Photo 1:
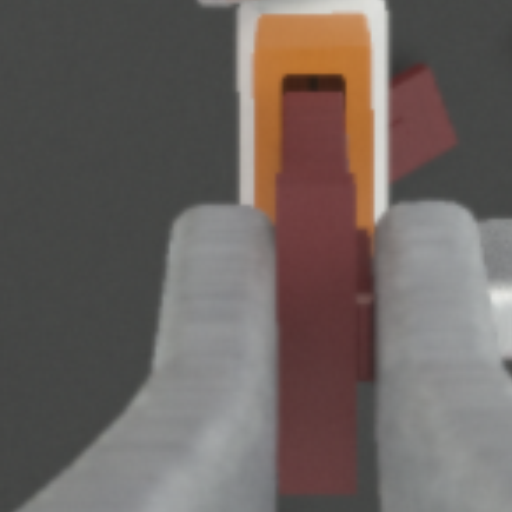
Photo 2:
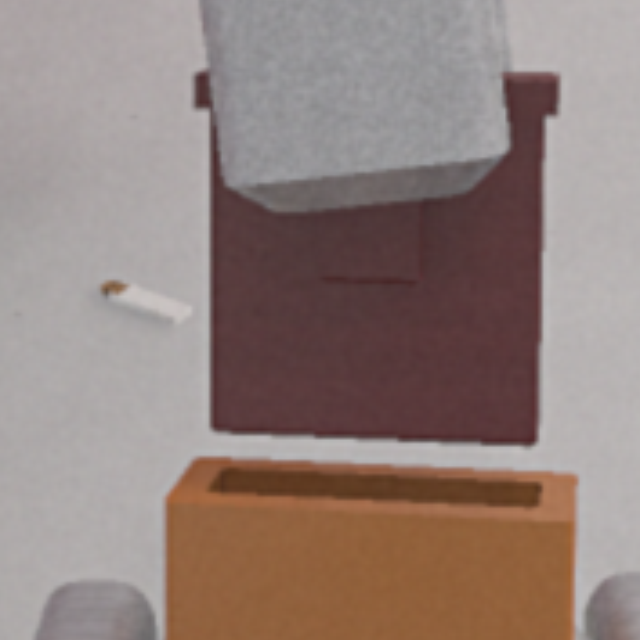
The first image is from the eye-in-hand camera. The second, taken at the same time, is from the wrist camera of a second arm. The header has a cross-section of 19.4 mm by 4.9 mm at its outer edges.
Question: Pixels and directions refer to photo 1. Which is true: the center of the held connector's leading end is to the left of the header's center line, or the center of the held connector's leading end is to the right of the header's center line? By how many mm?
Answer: 0.0 mm
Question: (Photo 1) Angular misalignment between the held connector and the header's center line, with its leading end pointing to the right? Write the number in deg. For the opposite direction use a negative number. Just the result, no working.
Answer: 0
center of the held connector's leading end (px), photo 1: (314, 213)
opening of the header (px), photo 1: (314, 196)
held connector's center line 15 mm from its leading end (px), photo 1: (315, 300)
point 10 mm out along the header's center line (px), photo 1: (315, 249)
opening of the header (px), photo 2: (375, 487)
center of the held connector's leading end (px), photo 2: (375, 430)
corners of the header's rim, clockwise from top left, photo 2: (221, 467), (542, 482), (539, 508), (204, 492)
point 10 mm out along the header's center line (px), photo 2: (376, 321)
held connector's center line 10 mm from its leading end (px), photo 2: (377, 263)
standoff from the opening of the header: 3.4 mm
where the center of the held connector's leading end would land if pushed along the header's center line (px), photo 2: (375, 487)
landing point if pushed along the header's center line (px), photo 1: (314, 196)
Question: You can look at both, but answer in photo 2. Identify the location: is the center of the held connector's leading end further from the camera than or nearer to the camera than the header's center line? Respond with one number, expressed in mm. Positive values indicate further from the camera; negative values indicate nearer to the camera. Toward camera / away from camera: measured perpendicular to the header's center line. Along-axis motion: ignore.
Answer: 0.0
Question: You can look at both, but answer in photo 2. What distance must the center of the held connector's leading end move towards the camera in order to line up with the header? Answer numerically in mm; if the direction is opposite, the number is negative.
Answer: 0.0
